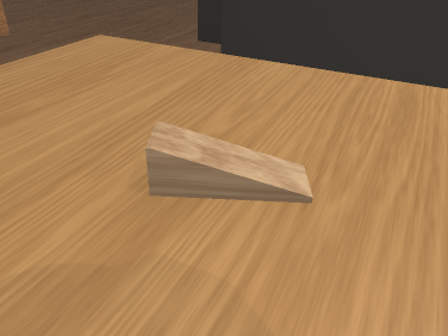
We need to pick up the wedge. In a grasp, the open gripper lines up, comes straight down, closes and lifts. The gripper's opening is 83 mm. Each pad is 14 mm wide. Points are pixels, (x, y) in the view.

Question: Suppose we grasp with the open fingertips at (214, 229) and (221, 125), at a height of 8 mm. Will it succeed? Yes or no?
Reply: Yes
